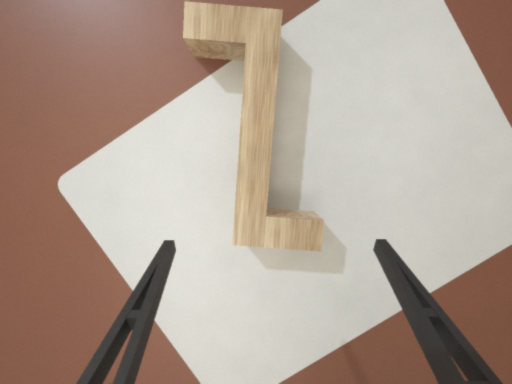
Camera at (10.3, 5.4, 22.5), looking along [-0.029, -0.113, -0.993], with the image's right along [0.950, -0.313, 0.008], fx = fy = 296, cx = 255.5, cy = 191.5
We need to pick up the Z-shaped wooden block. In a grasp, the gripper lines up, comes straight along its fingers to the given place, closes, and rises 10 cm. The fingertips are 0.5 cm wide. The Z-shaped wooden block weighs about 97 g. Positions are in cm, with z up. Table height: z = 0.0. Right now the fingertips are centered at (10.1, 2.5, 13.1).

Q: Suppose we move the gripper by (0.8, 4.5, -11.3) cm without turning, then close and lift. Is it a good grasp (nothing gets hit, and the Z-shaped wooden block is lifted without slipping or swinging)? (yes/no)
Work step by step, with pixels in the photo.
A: Open fingertips: (206, 133) and (301, 133)
Their height above the table: 1.8 cm
Way in: clear.
The fingers overlap it by 1.9 cm from their tips.
Width at the pads: 2.1 cm
Once gripped, the pads press on it head-on.
Weight: about 97 g
Center of mass: (256, 134)
The pads can hold that.
Answer: yes
